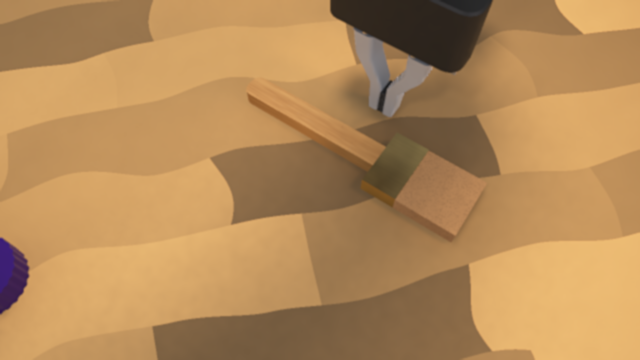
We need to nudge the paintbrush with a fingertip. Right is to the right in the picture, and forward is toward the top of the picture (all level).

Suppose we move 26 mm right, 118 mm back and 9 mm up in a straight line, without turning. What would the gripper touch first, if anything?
The paintbrush
